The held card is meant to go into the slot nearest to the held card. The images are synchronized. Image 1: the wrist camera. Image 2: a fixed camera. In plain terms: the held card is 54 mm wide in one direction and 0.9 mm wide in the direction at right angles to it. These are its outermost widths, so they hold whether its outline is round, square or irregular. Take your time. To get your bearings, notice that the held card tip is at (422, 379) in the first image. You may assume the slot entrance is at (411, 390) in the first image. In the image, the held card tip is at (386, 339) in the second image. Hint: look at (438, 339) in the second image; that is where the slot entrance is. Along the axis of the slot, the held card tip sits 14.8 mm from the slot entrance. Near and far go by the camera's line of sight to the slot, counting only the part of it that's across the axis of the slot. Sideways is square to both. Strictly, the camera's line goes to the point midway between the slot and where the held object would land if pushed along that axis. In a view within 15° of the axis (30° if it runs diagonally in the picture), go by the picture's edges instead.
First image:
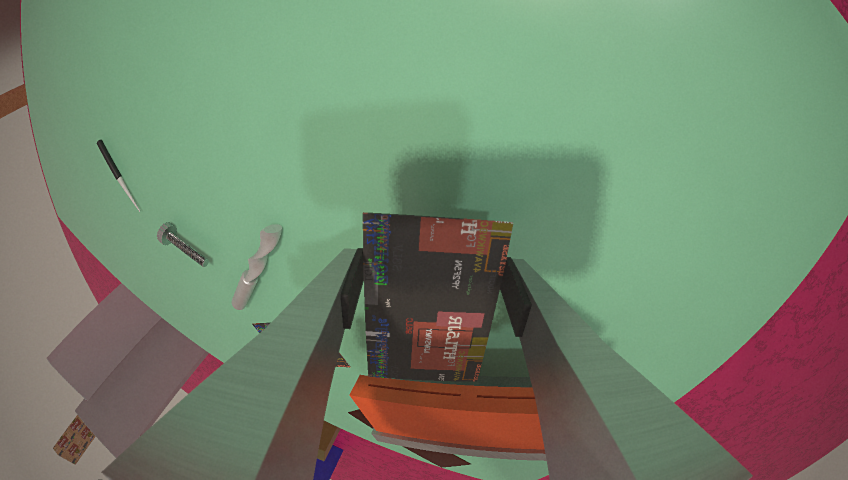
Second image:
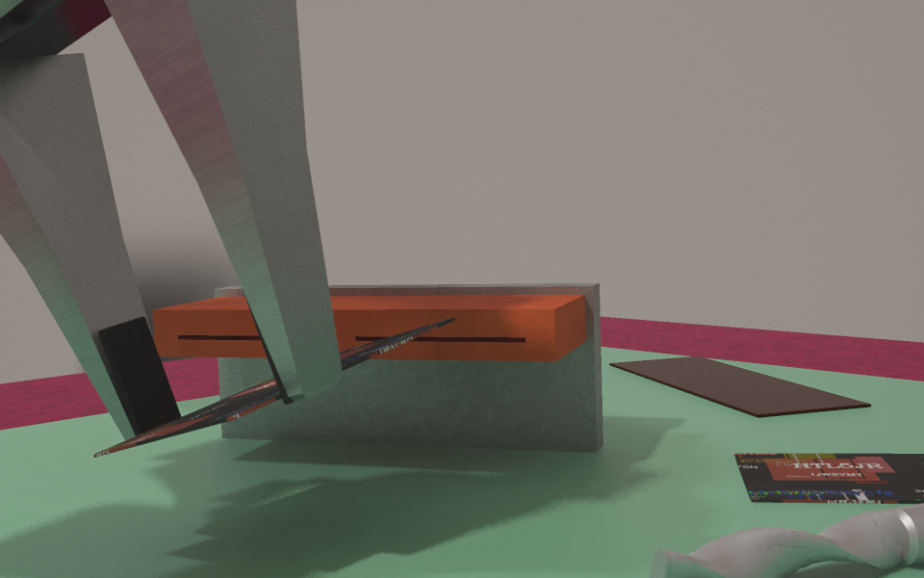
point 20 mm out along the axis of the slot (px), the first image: (400, 368)
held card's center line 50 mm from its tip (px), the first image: (431, 300)
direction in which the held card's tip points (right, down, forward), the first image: [-0.07, 0.89, 0.44]
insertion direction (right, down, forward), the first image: [0.25, 0.84, 0.47]
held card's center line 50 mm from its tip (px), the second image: (267, 391)
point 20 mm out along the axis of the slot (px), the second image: (415, 348)
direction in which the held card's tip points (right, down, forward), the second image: [0.56, -0.23, 0.80]
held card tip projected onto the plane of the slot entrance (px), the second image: (404, 332)
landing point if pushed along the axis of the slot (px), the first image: (430, 395)

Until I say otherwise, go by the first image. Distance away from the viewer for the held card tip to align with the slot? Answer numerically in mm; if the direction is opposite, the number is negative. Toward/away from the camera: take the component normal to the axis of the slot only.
+8

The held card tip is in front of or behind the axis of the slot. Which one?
in front

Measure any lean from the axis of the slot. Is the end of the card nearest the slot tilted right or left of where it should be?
left

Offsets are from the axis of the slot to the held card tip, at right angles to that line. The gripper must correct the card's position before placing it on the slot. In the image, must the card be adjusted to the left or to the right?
To the left

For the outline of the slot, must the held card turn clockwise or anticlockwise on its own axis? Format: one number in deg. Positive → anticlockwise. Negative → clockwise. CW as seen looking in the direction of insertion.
-17

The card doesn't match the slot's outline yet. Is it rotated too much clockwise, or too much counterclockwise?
It's rotated too much counterclockwise.

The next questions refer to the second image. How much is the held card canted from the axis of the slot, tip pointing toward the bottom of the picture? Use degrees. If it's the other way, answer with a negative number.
-2
